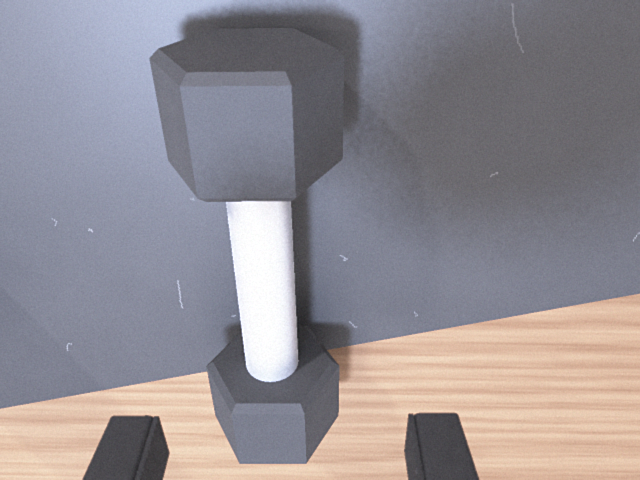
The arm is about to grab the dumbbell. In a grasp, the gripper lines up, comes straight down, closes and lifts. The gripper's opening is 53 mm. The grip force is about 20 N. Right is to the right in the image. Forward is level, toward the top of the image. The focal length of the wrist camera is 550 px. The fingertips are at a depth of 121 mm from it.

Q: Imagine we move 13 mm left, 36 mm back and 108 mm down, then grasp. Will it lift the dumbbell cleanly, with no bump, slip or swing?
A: Yes
